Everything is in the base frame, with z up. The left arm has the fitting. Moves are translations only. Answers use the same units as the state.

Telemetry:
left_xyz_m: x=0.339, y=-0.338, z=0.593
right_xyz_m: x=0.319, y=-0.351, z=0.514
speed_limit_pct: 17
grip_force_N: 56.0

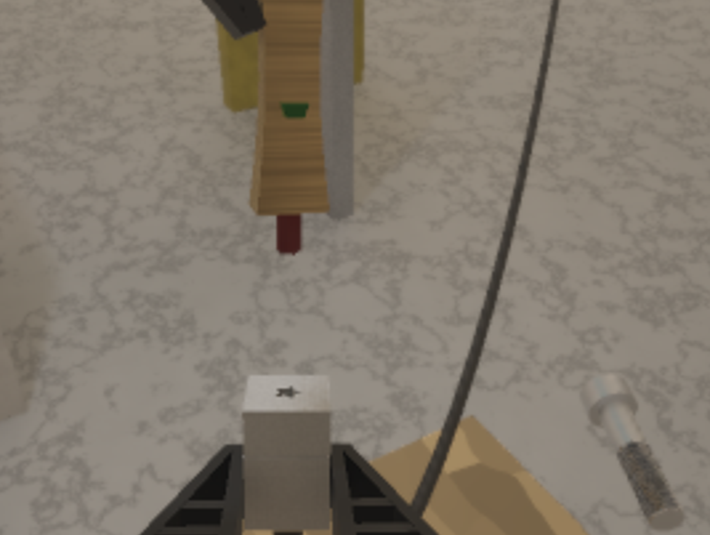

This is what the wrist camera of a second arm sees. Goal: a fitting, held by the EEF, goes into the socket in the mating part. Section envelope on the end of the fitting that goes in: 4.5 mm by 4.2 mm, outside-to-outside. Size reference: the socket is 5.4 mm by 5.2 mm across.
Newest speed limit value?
17%
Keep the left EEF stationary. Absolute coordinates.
x=0.339, y=-0.338, z=0.593
